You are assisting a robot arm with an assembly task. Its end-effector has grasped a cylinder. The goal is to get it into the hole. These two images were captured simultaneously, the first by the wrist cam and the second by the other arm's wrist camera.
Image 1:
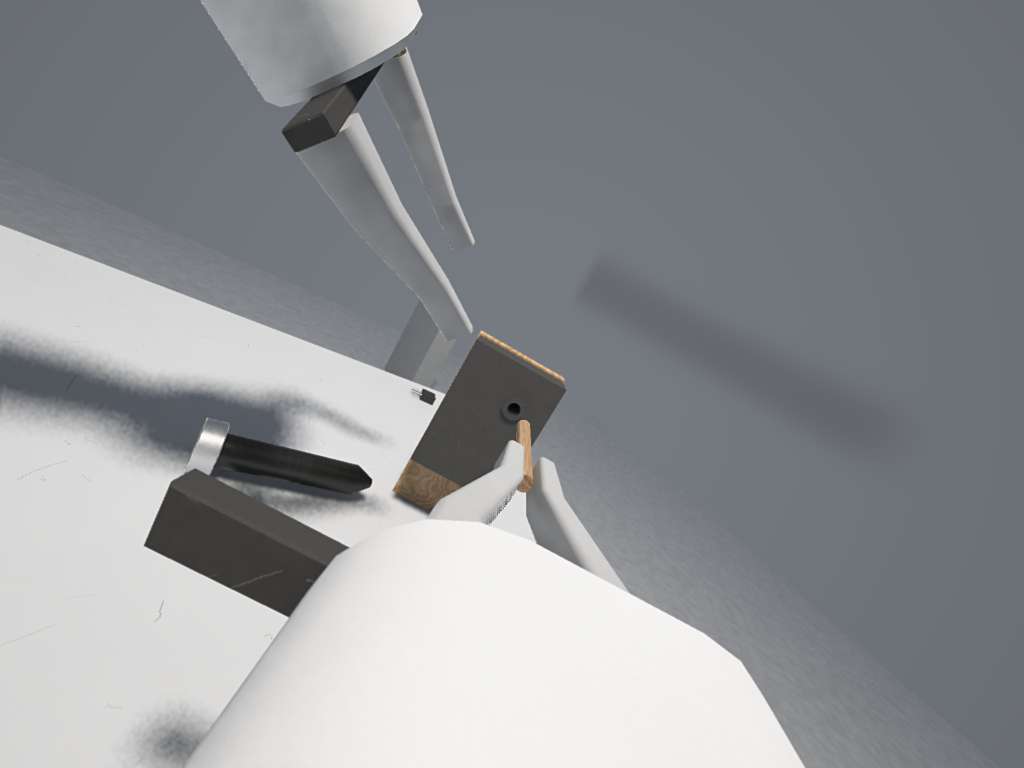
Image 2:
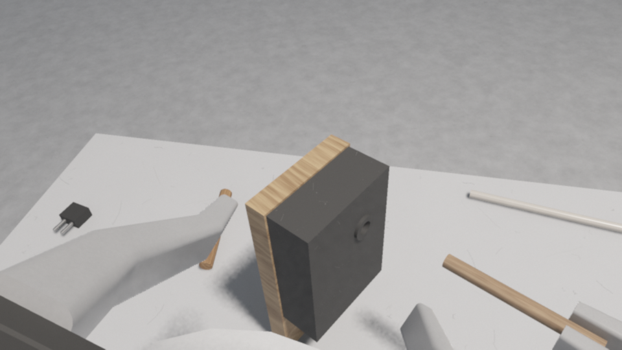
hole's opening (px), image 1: (514, 409)
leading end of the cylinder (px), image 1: (523, 426)
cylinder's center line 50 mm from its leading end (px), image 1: (523, 464)
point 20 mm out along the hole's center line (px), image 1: (513, 418)
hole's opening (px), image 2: (365, 228)
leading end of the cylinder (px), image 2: (446, 260)
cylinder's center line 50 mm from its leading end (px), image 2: (557, 323)
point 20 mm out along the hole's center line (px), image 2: (399, 247)
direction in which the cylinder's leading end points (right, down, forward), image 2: [-0.75, -0.42, 0.51]
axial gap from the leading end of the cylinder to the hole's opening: 42.3 mm
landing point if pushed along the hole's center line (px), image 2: (369, 217)
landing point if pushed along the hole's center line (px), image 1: (523, 405)

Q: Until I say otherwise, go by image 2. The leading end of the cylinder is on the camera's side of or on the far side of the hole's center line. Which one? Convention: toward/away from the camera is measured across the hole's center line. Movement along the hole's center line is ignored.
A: camera's side
